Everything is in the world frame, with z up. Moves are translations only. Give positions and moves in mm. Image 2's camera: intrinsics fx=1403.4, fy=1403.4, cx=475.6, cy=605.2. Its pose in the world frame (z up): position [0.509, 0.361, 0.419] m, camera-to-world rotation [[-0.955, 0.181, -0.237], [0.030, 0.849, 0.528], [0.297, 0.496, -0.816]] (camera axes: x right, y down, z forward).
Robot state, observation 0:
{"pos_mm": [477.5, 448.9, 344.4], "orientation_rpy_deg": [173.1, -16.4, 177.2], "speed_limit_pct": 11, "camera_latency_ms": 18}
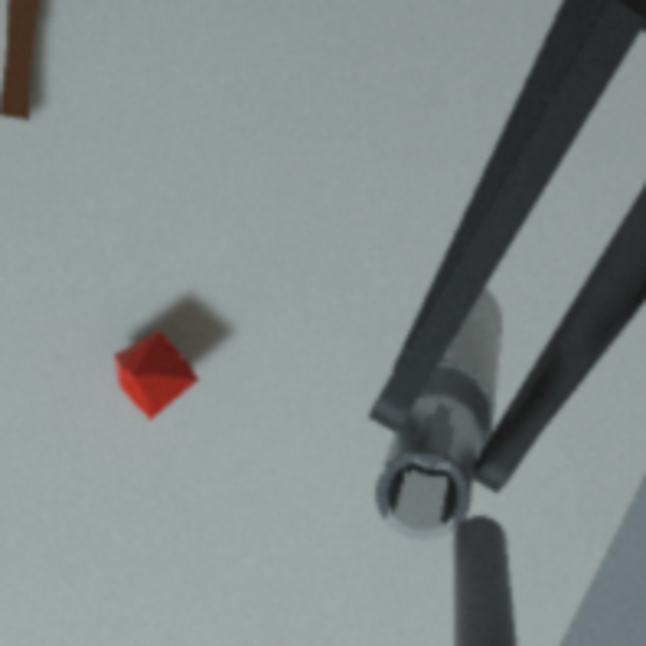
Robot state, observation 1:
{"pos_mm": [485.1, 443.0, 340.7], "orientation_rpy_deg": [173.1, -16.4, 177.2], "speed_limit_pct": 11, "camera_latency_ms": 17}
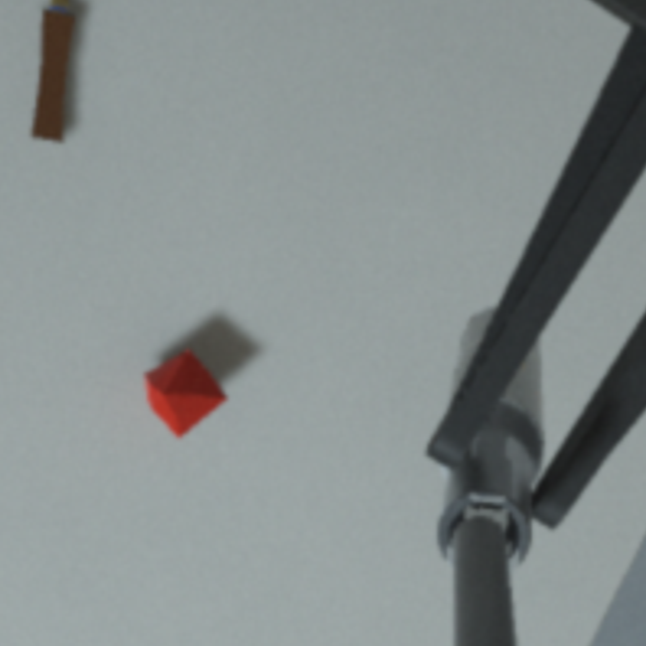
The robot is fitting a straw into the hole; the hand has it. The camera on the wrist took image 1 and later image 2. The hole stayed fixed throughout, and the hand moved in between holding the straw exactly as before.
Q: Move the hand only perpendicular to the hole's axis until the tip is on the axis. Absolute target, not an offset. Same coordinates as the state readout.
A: [484.9, 444.9, 341.1]
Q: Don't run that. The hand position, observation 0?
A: [477.5, 448.9, 344.4]
